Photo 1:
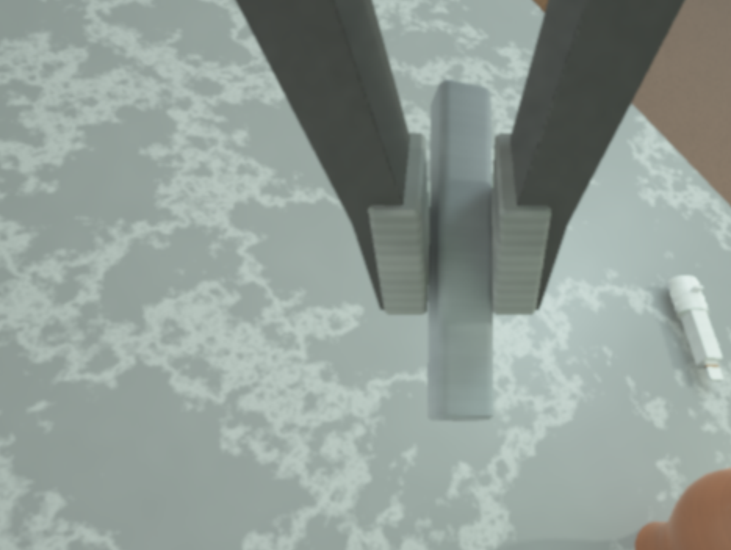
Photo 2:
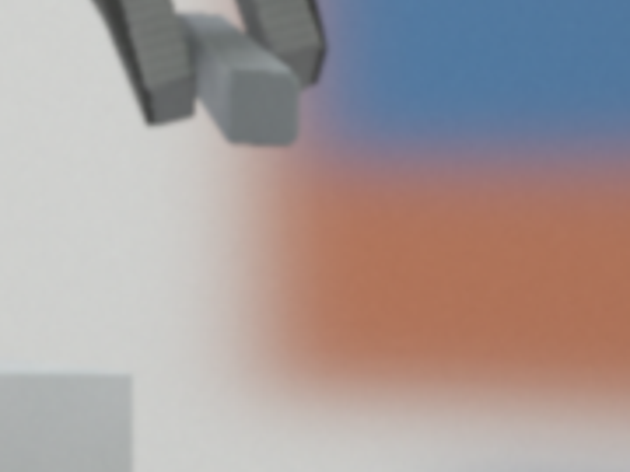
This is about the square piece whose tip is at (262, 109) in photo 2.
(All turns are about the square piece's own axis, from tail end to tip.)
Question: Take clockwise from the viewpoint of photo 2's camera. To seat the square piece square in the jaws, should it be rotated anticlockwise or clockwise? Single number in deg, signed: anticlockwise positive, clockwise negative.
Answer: 16.4

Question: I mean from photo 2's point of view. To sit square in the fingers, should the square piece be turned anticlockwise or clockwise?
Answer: anticlockwise

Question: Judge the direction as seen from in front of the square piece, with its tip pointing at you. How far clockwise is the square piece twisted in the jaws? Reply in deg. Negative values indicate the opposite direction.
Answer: 16.4
